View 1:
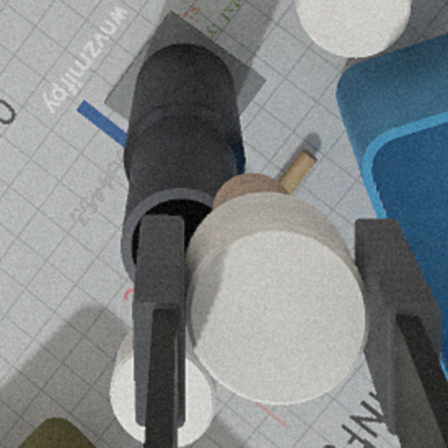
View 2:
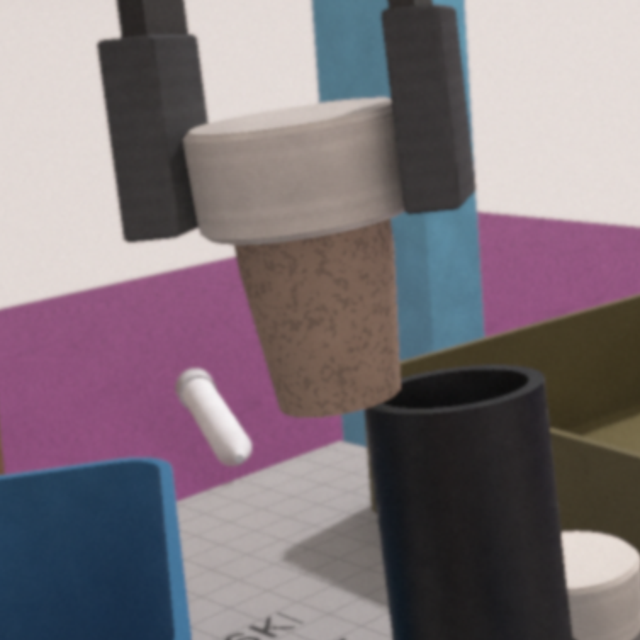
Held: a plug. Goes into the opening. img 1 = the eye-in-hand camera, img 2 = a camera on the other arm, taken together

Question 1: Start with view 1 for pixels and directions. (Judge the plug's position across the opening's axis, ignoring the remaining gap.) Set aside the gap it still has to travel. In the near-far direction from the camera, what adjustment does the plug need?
Move it farther from the camera.

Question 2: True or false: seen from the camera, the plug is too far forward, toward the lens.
True

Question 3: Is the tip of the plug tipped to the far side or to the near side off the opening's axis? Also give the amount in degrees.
4° to the far side

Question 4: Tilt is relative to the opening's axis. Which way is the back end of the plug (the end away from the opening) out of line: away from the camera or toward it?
Toward it
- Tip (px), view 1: [253, 213]
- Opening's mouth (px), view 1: [183, 248]
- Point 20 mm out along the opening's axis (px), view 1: [182, 300]
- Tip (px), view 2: [340, 396]
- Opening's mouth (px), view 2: [454, 387]
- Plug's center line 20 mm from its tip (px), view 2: [318, 265]
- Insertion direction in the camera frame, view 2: [0.11, 0.99, 0.09]
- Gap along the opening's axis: 3 mm
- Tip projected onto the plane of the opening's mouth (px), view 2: [342, 414]
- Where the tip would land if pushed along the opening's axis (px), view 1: [252, 207]

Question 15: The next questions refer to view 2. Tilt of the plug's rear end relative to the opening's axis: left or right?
Left

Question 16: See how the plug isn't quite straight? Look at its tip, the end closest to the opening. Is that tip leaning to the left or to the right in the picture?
Right
